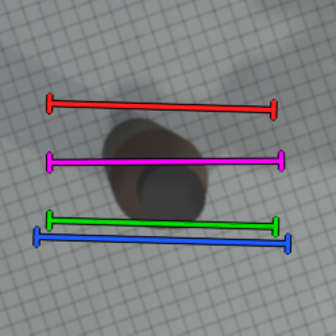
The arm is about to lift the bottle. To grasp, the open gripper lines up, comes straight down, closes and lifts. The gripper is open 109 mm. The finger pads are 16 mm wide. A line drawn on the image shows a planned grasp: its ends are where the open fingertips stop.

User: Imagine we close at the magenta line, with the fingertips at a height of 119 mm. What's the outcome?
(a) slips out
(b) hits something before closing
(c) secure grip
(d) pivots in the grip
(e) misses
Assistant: c
